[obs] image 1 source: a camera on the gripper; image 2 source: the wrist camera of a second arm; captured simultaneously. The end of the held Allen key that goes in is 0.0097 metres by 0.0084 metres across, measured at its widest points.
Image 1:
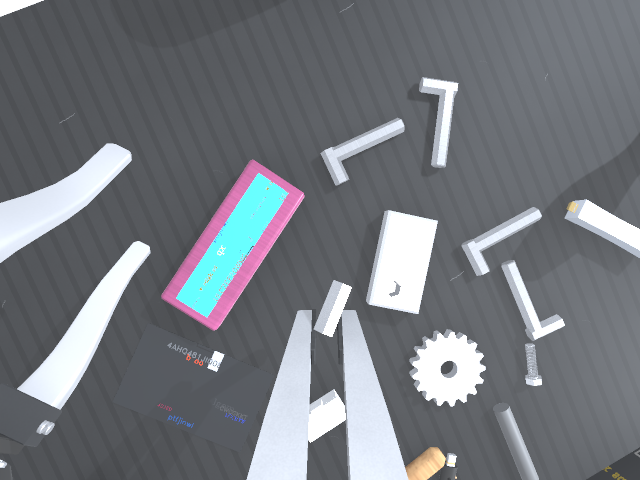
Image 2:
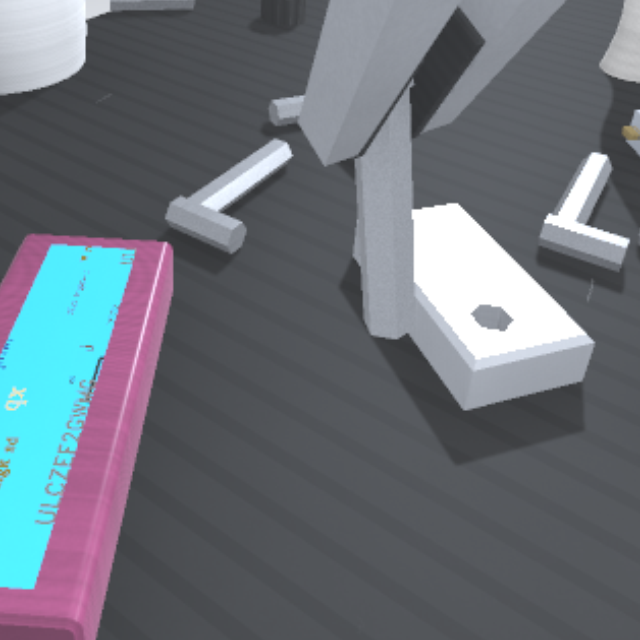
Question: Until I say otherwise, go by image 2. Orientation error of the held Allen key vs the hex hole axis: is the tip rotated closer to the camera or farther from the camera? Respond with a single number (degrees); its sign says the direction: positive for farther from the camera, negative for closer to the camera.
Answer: -3

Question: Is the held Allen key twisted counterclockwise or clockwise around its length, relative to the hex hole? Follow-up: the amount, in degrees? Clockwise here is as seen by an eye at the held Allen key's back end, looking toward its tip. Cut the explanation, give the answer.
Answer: 11° clockwise

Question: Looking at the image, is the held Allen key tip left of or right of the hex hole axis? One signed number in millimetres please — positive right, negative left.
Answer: -19.4

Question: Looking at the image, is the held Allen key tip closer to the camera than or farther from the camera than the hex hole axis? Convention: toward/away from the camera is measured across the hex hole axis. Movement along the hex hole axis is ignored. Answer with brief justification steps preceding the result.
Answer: Image 2: tip at (389, 326), hex hole at (491, 317)
Image 1: tip at (327, 316), hex hole at (393, 288)
Let g be the gap along the axis, d the offset away from image 2's camera, and s the offset to the right in image 2
s ≈ -19.4 mm
In image 2 it looks -6.5 mm out along the axis: 0.78 g + 0.62 d + 0.04 s = -6.5
In image 1 it looks 32.0 mm across the axis (down is positive): -0.96 d + 0.3 s = 32.0
Solving: g = 24.0 mm, d = -39.4 mm
=> closer

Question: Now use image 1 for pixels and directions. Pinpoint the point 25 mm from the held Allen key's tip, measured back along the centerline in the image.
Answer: (327, 318)

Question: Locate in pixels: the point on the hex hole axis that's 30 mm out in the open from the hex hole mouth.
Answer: (405, 296)

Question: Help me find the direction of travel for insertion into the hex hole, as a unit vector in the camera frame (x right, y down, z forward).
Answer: [-0.07, -0.02, 1.00]

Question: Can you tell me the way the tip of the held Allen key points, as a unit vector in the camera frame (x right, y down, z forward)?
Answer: [-0.01, 0.14, 0.99]

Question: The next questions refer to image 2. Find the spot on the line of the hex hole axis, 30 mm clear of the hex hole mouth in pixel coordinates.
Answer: (517, 209)

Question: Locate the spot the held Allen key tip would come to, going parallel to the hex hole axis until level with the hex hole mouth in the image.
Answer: (375, 417)

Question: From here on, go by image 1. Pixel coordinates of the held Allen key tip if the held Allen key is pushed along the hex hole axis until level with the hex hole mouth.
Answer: (324, 308)
